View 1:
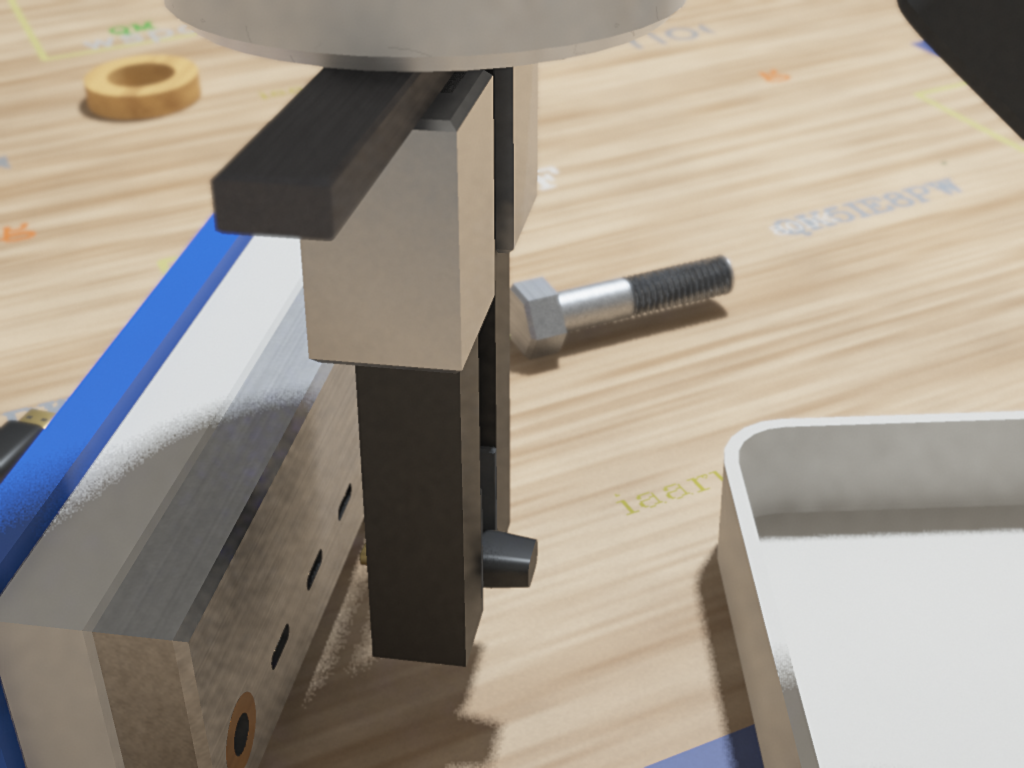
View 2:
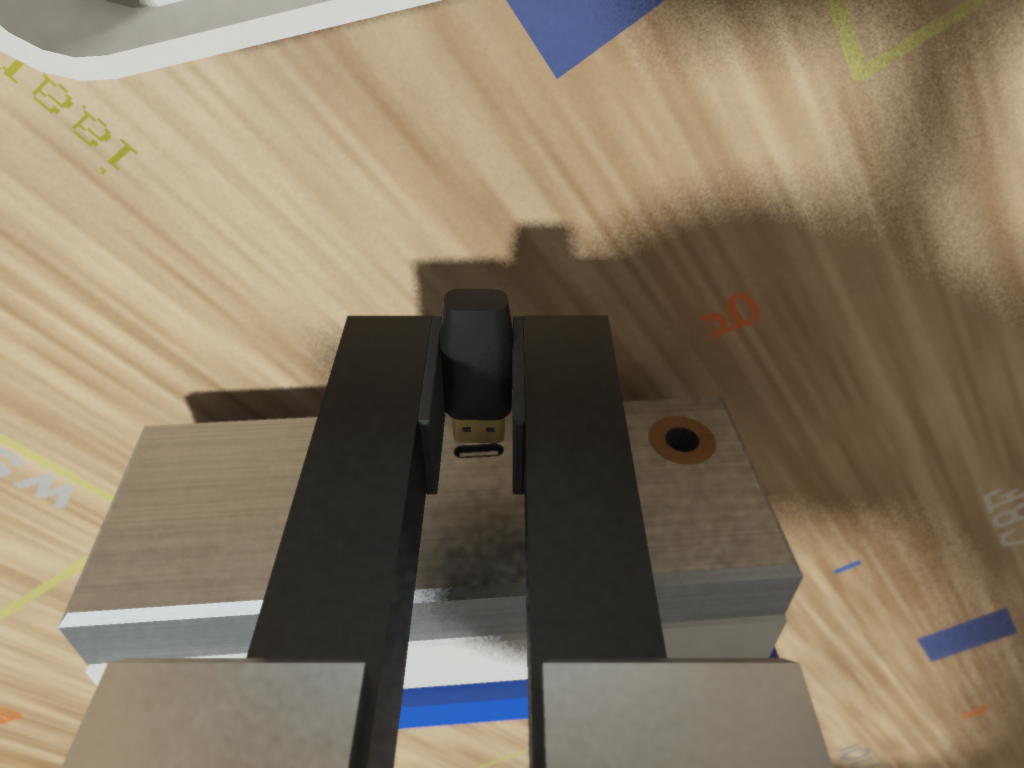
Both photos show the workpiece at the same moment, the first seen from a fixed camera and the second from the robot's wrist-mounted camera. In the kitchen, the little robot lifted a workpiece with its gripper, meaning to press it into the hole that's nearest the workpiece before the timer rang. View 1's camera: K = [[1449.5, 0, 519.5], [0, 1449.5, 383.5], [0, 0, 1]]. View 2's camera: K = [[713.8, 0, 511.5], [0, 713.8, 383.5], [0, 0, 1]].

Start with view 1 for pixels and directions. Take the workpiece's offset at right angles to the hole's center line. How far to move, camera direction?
4 mm away from the camera.
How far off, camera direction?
4 mm too close to the camera.
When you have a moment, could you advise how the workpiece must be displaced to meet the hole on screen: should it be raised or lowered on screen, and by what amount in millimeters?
Lowered, 4 mm
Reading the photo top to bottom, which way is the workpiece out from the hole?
Toward the top
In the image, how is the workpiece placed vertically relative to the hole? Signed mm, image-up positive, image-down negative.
+4 mm
